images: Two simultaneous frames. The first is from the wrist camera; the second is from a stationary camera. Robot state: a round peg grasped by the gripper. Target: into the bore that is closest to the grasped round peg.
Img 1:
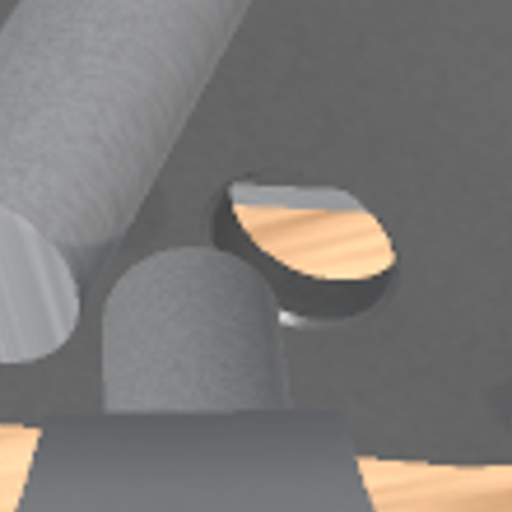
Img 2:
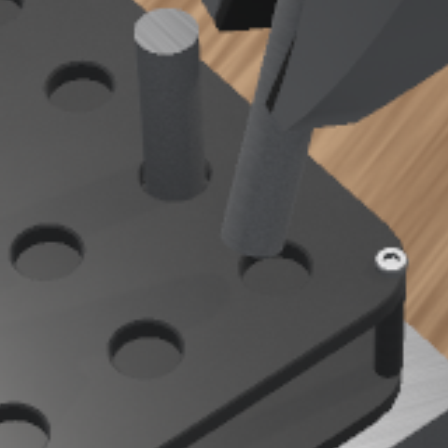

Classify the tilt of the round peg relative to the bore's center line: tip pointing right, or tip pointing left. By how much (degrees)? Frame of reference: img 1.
16.3° left

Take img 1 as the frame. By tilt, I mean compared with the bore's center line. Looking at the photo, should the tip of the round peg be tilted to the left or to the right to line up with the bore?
To the right.

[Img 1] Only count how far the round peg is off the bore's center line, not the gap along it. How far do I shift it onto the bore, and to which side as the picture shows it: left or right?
4 mm to the right

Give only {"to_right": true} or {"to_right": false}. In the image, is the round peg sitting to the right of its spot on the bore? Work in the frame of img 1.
{"to_right": false}

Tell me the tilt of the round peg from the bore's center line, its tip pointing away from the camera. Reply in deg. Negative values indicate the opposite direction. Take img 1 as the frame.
18.0

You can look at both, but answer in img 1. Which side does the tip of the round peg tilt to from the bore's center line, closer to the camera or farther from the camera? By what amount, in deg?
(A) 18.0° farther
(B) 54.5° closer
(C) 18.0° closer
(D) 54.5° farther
A
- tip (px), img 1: [191, 323]
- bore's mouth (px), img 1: [299, 251]
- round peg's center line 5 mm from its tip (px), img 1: [194, 371]
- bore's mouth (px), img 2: [275, 267]
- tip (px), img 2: [251, 240]
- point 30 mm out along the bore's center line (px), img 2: [273, 142]
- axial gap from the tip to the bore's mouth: 0.8 cm
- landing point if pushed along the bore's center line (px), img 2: [252, 274]
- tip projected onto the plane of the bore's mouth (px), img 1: [236, 231]

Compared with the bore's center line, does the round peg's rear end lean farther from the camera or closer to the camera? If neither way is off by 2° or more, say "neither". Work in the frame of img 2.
farther

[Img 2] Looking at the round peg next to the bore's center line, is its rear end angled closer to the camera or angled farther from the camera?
farther
